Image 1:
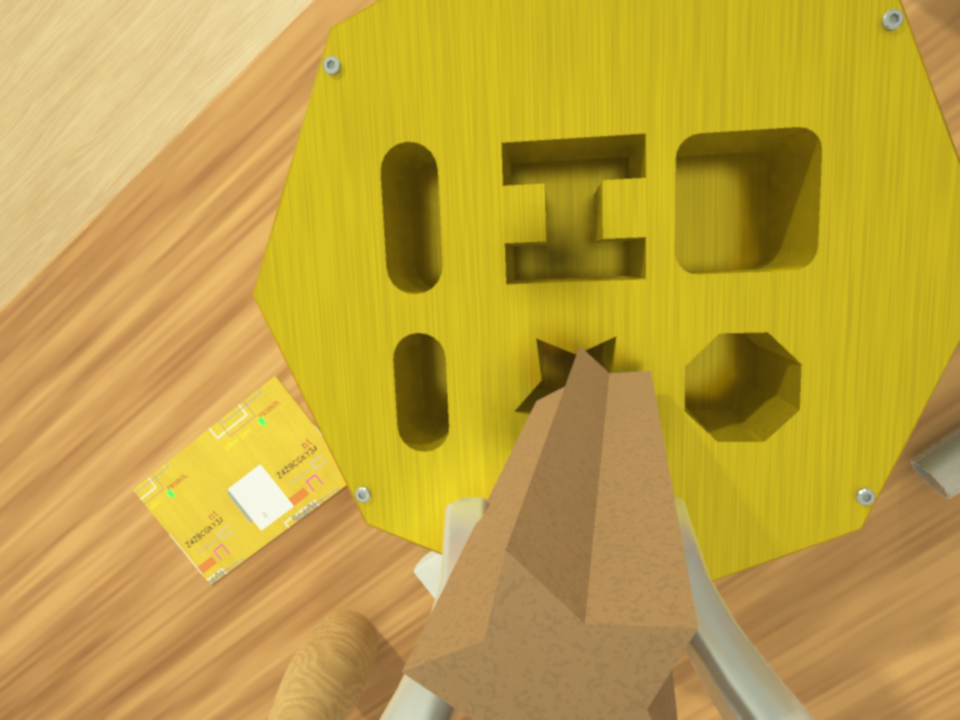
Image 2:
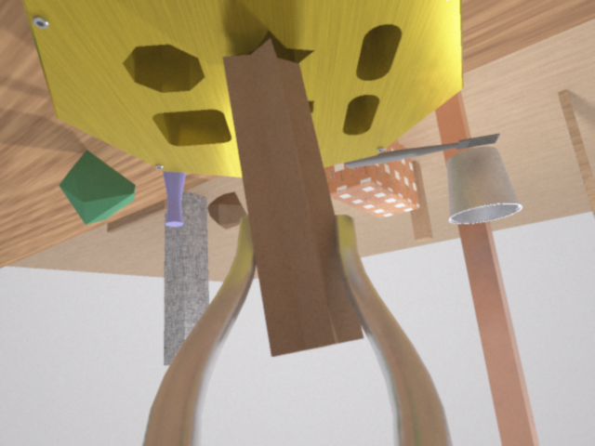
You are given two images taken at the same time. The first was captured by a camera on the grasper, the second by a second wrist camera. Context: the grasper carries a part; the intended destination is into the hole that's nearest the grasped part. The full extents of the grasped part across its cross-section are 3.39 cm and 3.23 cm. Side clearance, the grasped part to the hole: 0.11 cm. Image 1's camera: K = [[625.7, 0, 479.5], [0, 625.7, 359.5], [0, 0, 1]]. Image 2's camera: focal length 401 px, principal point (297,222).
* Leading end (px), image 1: (597,404)
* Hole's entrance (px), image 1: (576,390)
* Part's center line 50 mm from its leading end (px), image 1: (588,468)
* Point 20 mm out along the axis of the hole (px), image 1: (579,406)
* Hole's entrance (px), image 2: (272,62)
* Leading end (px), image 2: (259,69)
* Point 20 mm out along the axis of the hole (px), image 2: (275,102)
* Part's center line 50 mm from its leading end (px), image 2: (279,172)
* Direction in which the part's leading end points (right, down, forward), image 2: [-0.19, -0.93, 0.31]
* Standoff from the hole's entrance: 5.2 mm
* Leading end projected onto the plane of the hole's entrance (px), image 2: (258,59)
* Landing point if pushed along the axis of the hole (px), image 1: (596,400)
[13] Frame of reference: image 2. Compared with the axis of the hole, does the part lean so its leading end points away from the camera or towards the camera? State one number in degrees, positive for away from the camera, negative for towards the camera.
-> +3
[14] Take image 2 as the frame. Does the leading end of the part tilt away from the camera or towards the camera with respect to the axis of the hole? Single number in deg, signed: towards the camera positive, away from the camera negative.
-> -3
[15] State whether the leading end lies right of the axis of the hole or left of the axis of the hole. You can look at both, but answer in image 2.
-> Left
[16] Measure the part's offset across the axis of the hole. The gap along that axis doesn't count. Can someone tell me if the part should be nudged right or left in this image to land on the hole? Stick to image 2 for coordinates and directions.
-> It should be nudged right.
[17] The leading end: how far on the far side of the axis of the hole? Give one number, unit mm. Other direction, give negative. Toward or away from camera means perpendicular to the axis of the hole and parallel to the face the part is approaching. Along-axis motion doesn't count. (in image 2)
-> -2.8
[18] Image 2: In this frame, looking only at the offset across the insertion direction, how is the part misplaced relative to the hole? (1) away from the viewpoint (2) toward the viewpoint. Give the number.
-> 2
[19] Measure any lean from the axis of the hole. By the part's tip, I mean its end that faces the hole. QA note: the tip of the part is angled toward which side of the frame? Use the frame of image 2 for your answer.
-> Left
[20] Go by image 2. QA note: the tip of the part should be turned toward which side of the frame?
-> Right
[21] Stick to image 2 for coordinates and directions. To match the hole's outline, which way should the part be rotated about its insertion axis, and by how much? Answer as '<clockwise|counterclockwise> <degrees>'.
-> counterclockwise 20
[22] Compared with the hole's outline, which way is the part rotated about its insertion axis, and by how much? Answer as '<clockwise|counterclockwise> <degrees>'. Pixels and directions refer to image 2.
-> clockwise 20
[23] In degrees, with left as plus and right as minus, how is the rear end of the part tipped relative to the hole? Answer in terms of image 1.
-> +6°
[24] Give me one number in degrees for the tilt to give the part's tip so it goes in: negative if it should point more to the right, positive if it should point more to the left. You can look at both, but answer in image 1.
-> +6°
